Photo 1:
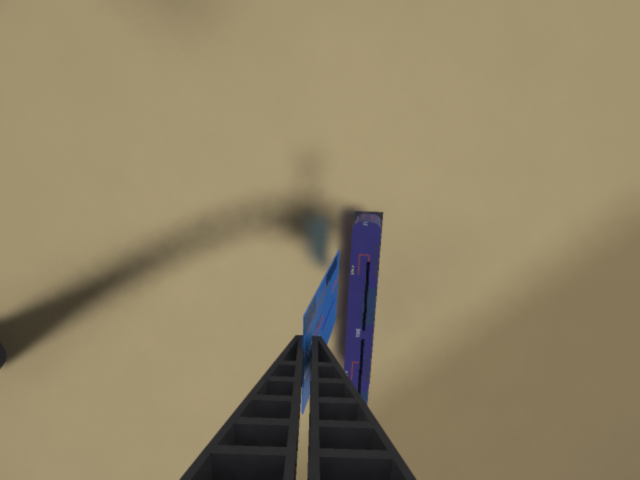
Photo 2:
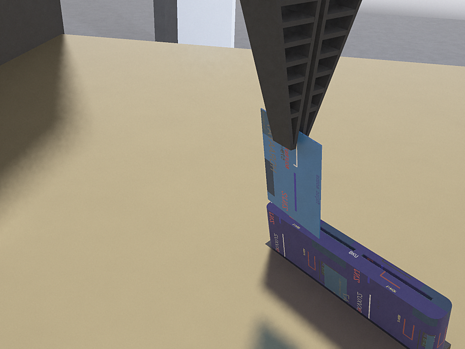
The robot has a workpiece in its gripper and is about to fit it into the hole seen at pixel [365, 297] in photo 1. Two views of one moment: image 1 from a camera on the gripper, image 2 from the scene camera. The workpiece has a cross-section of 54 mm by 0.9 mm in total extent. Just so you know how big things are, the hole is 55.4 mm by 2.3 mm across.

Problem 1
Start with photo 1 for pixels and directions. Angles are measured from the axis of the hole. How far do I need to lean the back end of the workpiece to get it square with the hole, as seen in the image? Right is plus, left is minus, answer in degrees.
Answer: 2°

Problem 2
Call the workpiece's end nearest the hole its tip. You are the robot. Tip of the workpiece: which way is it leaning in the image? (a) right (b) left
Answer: a

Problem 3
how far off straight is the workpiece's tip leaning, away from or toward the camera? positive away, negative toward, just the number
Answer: -6°

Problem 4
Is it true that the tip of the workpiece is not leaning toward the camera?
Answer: No

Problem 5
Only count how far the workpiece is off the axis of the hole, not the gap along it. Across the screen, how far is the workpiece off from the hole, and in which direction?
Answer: 22 mm to the left

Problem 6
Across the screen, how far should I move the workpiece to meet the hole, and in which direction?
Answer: 22 mm to the right

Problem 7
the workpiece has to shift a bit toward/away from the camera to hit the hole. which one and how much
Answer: away, 11 mm

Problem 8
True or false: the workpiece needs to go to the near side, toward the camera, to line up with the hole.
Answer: False

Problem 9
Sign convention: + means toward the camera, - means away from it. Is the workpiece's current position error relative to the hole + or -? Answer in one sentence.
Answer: The error is +.
